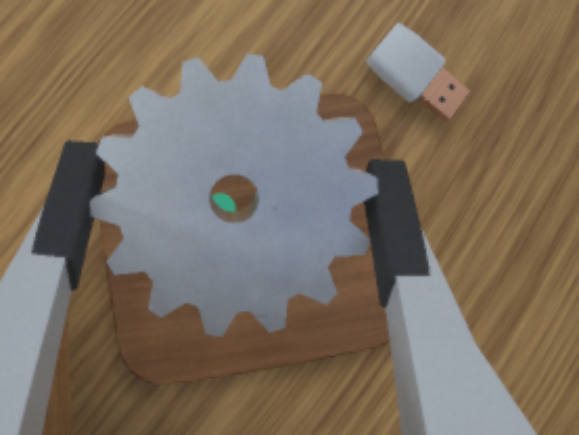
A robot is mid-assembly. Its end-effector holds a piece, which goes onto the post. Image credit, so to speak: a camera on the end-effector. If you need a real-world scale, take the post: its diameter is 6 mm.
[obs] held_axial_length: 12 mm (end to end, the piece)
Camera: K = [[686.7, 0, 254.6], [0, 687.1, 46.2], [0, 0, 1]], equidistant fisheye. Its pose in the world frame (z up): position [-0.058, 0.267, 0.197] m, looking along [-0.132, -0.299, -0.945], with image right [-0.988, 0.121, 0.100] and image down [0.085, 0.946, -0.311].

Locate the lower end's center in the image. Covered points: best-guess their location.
[233, 189]
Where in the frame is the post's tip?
[220, 207]
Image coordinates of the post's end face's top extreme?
[220, 193]
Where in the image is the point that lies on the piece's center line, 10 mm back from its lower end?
[233, 197]
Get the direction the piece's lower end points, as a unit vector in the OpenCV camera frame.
[-0.04, 0.09, 1.00]
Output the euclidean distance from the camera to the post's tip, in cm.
14.6 cm
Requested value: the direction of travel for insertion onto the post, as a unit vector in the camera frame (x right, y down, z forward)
[-0.10, 0.31, 0.94]
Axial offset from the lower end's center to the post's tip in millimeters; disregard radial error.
Can't tell exactly when looking along the axis: about 14 to 30 mm. A side view would help.
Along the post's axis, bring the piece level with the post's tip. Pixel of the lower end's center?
[226, 201]
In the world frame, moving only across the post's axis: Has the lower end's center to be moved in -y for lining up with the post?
No
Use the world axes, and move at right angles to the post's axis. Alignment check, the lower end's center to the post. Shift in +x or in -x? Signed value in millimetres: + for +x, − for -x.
1.3
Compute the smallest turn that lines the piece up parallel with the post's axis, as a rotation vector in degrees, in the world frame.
[13, -5, 0]
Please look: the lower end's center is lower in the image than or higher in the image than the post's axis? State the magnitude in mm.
Higher, 1.4 mm
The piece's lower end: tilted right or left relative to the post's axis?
Right
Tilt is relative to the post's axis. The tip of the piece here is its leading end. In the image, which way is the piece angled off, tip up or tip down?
Tip up
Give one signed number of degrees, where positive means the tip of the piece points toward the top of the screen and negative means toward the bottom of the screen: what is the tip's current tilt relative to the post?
13
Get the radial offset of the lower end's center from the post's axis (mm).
1.8 mm
